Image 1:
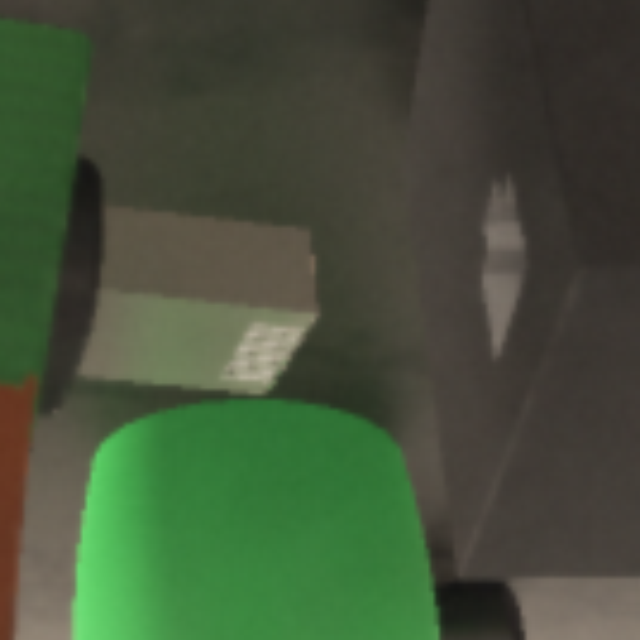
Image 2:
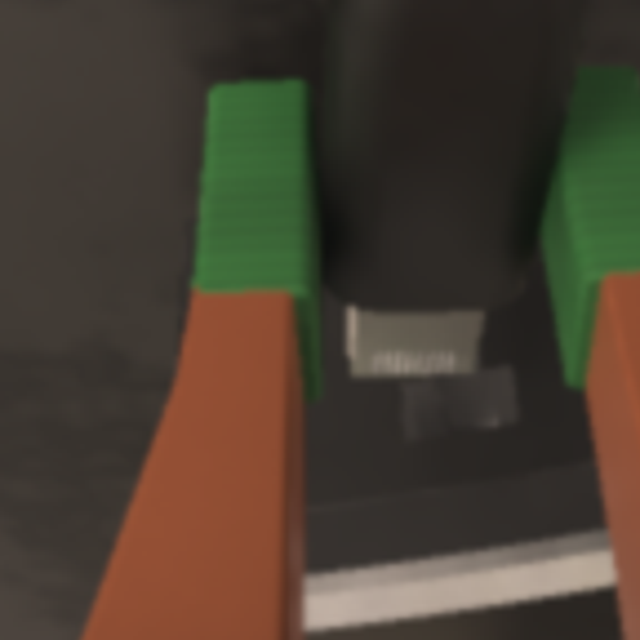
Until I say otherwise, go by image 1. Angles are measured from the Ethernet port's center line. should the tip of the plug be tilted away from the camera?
no
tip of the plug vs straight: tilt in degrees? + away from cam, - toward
+15°
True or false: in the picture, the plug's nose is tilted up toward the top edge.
False
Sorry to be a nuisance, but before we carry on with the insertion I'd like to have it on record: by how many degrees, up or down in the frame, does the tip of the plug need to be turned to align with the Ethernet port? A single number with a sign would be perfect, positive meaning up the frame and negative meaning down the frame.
+8°
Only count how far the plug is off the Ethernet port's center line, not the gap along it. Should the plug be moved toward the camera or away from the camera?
toward the camera
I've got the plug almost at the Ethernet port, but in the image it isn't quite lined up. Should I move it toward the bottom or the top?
top
